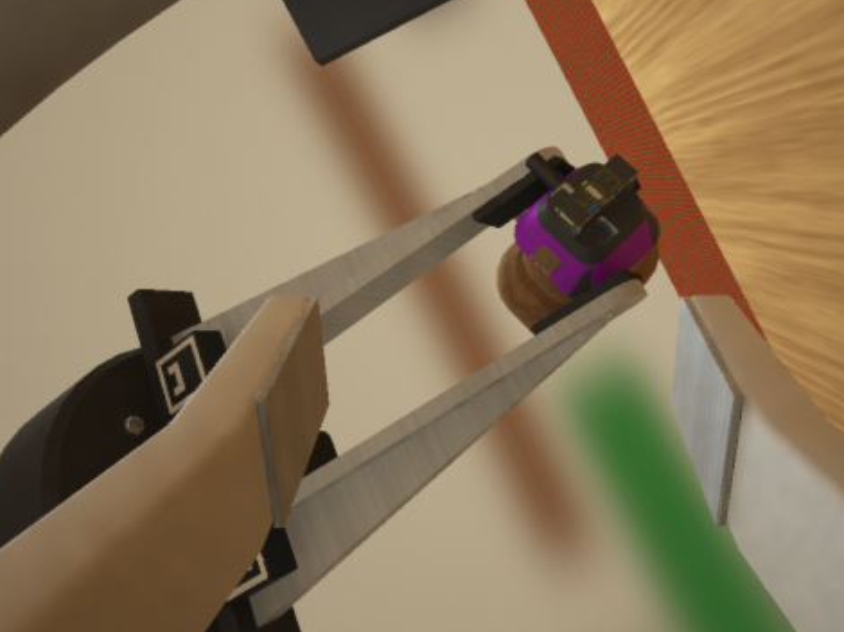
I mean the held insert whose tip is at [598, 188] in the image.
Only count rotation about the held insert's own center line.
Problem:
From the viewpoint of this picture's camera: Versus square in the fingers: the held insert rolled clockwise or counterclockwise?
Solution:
Counterclockwise
